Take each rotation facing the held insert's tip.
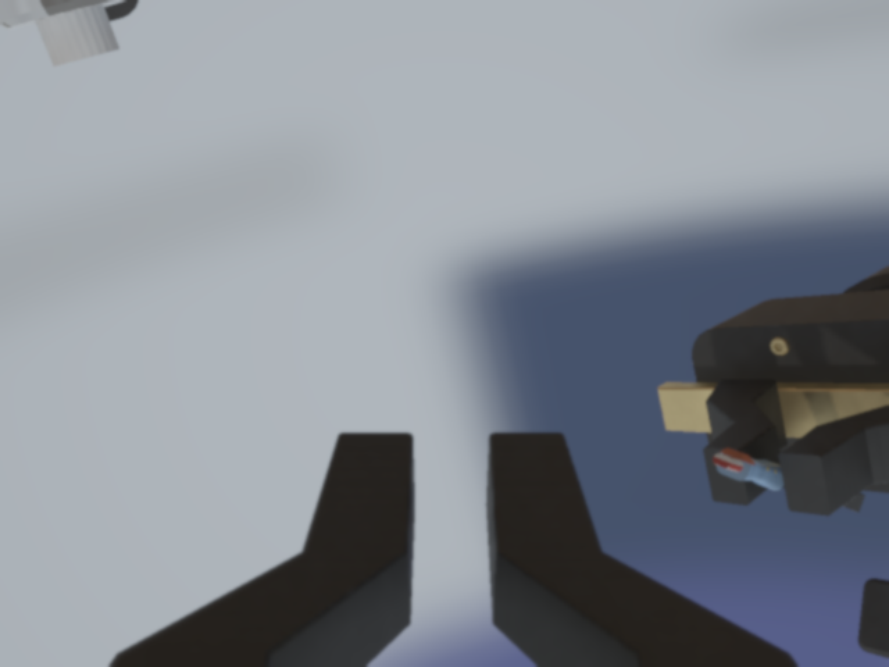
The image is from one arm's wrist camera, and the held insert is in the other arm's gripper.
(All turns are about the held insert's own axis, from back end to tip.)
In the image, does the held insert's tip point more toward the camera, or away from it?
Toward
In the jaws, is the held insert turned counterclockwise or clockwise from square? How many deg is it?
15° clockwise
